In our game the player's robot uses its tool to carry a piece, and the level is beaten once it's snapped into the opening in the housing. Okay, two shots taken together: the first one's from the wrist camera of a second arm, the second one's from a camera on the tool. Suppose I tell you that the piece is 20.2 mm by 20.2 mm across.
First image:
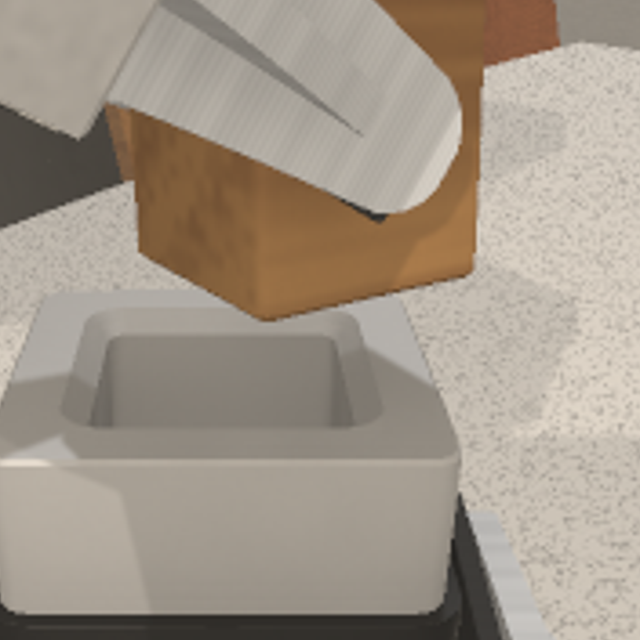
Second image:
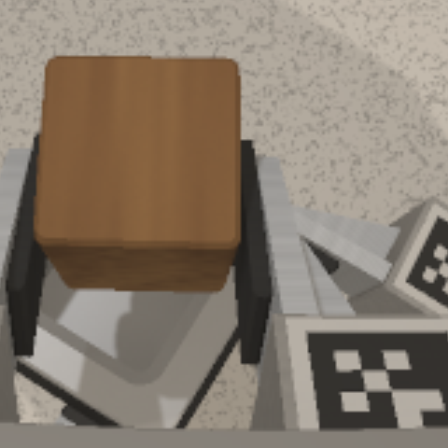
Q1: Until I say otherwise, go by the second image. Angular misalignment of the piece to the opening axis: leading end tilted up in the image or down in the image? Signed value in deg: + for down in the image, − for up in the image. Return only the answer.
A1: -1
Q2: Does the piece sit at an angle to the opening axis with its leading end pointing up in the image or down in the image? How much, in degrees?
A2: Up, 1°
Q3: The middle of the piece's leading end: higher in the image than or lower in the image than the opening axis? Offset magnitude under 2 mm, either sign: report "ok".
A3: Higher
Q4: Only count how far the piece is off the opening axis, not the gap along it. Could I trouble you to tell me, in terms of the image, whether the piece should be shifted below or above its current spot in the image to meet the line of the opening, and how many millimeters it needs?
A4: Below, 5.3 mm
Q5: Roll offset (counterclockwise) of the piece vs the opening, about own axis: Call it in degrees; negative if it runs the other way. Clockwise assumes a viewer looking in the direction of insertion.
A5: 30
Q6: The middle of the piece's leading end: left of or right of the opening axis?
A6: Right
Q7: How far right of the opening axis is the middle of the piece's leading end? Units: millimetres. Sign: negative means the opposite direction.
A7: 3.7
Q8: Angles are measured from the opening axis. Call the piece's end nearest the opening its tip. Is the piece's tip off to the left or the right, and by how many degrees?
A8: The right, 2°
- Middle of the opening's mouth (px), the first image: (221, 359)
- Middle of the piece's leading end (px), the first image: (302, 264)
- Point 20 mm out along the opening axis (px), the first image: (221, 125)
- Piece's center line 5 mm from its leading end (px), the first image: (302, 204)
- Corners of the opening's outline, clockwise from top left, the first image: (108, 315), (335, 315), (359, 416), (83, 416)
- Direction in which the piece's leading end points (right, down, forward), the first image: [0.03, 0.85, 0.53]
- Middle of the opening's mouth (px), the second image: (119, 269)
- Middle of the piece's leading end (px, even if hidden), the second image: (146, 213)
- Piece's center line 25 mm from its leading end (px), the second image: (139, 148)
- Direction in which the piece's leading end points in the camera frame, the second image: [0.04, 0.31, 0.95]
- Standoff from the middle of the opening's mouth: 8.7 mm
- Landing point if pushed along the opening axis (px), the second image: (146, 231)
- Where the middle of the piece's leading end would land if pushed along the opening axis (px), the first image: (299, 361)
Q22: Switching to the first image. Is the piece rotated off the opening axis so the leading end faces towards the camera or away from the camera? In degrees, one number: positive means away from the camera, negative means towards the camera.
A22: -1
